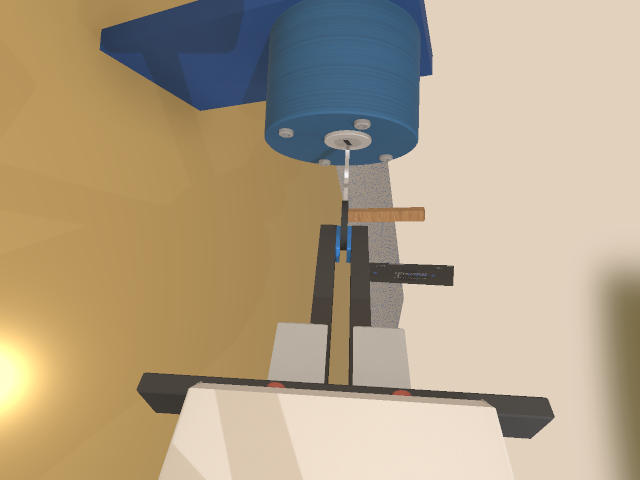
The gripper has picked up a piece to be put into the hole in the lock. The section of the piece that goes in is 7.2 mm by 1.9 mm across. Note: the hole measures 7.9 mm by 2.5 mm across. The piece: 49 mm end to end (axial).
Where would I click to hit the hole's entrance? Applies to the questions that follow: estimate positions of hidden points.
[347, 142]
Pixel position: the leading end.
[347, 146]
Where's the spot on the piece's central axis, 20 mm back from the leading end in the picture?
[345, 187]
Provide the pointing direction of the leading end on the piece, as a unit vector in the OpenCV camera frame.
[0.05, -0.98, 0.17]
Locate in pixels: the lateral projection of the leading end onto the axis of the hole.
[347, 149]
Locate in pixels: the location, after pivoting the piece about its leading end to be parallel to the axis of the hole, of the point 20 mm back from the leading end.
[346, 188]
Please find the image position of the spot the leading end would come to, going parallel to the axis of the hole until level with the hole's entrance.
[348, 140]
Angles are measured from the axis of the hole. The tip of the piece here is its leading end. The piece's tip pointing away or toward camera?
away
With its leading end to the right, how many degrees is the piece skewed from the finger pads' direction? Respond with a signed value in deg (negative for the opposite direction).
0
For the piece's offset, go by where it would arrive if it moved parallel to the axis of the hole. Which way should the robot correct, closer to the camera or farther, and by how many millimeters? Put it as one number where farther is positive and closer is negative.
+3.3 mm
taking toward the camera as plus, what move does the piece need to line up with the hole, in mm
-3.3 mm
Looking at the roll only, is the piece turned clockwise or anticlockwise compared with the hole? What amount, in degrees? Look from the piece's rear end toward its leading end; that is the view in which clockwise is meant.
Unclear from this view: somewhere between 25° clockwise and 6° anticlockwise. I'd look again from closer, or from another side.
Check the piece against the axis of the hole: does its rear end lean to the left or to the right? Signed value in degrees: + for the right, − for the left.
0
